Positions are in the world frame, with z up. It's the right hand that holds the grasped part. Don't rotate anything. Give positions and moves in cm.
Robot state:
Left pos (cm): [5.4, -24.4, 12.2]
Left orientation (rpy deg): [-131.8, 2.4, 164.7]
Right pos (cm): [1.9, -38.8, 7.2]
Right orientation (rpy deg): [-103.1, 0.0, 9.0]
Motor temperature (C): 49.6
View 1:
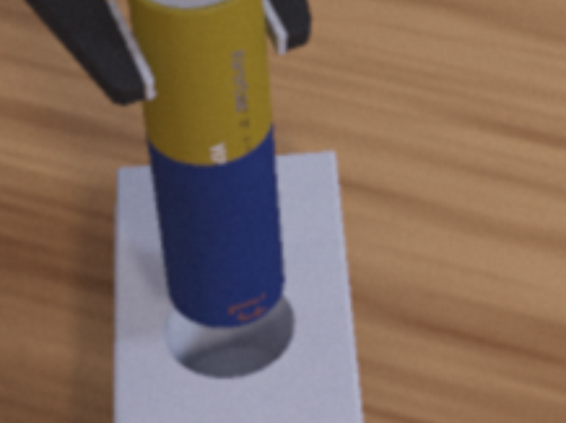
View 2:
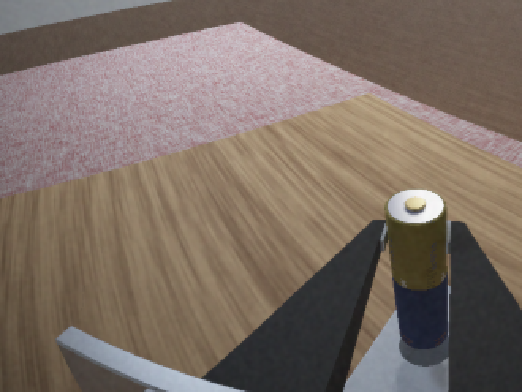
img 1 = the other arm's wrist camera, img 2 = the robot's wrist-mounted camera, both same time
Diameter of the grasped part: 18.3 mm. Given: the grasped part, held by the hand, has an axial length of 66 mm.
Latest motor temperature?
49.6 C
